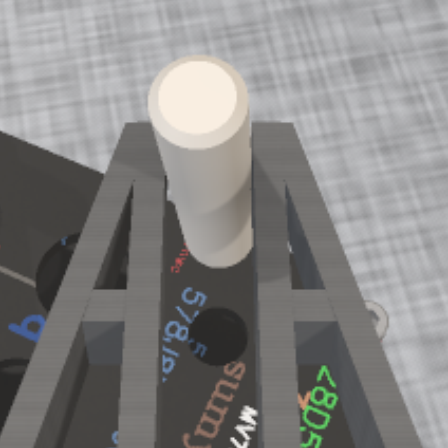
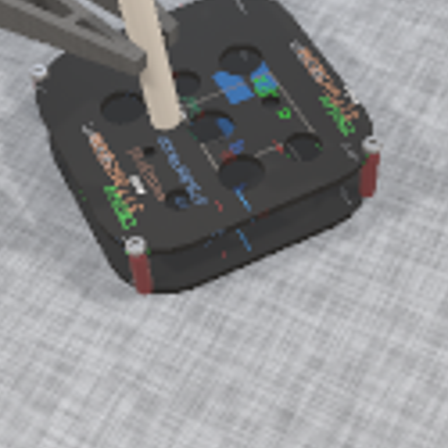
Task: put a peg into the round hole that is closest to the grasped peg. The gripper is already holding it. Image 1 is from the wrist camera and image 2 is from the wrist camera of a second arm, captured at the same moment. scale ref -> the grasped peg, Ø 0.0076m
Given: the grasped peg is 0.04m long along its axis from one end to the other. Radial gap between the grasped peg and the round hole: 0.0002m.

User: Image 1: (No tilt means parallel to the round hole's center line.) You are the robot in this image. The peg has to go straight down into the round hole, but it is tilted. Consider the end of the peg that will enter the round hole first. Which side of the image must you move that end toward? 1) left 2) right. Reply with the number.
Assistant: 1
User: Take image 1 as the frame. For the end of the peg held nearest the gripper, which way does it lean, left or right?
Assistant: left
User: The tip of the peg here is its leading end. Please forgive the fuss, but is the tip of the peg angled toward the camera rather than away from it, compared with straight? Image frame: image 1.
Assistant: No
